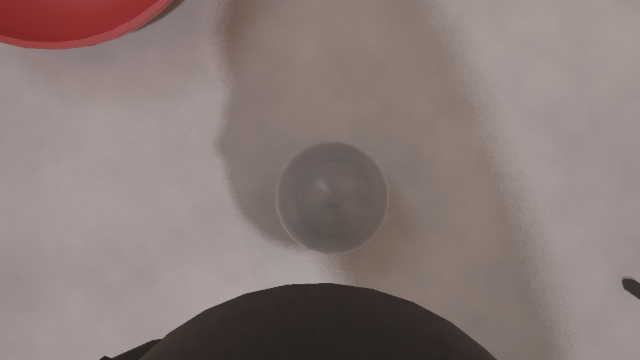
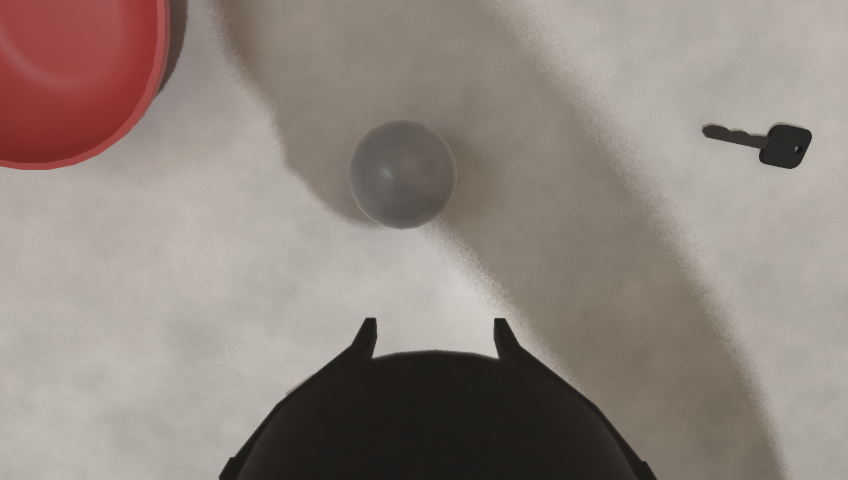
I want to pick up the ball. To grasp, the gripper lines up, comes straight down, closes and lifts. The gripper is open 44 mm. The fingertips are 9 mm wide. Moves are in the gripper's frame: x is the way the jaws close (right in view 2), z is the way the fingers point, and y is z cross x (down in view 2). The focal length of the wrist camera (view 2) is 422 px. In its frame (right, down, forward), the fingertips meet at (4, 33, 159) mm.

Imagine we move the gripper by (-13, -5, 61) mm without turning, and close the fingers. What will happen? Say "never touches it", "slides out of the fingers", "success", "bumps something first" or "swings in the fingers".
never touches it
